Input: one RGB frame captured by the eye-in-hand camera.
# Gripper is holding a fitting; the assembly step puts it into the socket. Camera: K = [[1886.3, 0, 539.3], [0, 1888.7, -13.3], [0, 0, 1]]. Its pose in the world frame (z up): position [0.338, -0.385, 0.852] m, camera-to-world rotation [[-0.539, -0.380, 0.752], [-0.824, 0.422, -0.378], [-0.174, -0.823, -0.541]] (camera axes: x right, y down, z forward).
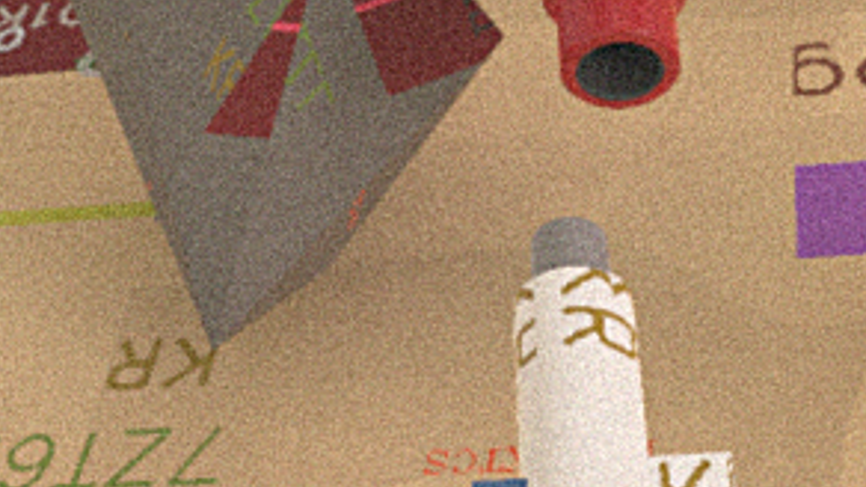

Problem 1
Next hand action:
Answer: Tilt the fitting's tail end 3 degrees away from the camera, pivoting on its tip. Move the fitting 5.8 mm right and 8.0 mm toward the camera. Then push it straight in.

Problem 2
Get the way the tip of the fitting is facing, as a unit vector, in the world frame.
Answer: [0.83, -0.53, 0.17]

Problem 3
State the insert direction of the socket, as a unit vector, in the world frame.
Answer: [0.81, -0.55, 0.22]

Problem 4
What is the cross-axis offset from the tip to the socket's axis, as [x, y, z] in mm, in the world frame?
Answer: [-5.1, -4.7, 7.1]

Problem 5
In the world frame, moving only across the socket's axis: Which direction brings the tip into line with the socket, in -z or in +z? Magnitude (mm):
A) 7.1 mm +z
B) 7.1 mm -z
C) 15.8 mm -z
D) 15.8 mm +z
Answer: A

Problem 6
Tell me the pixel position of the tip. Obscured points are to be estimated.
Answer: (568, 240)

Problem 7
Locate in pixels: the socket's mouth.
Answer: (620, 71)

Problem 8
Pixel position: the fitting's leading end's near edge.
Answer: (567, 215)

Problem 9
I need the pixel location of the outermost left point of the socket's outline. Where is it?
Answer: (579, 74)

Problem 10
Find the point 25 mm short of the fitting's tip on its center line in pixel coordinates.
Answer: (584, 469)

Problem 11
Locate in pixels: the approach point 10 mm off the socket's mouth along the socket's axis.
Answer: (625, 152)

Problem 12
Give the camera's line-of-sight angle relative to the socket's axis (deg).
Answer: 48 degrees

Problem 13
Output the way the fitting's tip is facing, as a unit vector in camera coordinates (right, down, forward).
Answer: [-0.04, -0.68, 0.74]

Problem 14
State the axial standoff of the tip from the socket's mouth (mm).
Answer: 13.8 mm

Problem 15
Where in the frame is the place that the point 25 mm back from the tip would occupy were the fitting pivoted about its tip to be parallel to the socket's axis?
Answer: (578, 478)

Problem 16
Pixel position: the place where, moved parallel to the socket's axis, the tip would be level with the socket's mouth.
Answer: (564, 128)
